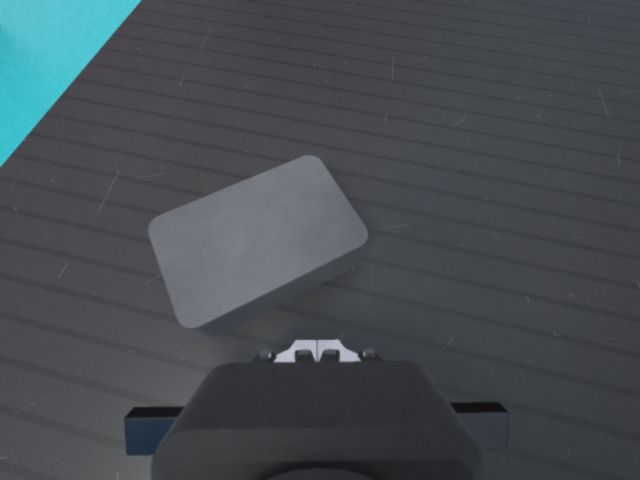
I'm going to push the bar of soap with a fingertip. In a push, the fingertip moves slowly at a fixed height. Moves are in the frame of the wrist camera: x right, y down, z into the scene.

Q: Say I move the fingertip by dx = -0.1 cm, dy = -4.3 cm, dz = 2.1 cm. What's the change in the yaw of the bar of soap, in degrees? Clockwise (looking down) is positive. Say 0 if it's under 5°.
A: -9
